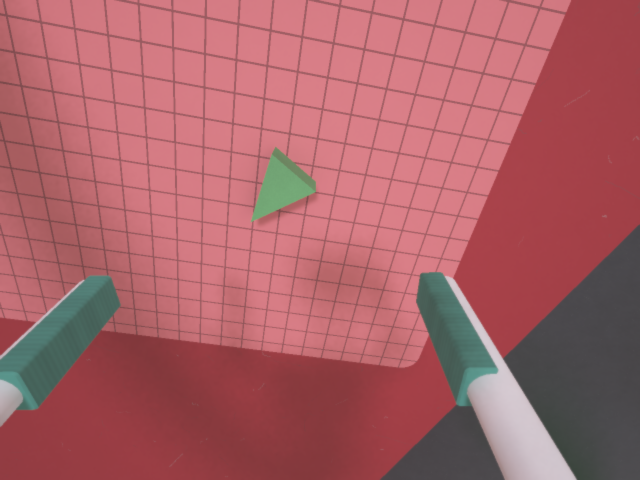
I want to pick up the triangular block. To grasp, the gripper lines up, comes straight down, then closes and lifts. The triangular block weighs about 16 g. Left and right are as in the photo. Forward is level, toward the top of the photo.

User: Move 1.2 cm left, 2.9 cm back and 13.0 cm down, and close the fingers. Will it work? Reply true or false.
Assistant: true
